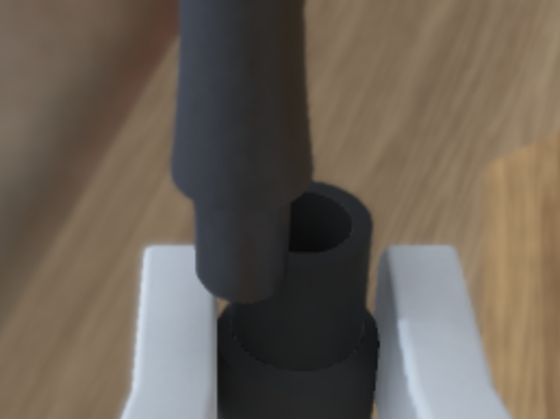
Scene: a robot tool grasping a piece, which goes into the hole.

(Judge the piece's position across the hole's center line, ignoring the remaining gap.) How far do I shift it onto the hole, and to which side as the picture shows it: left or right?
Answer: 4.9 mm to the right
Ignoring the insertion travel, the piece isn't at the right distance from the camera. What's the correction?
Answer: Move it farther from the camera.
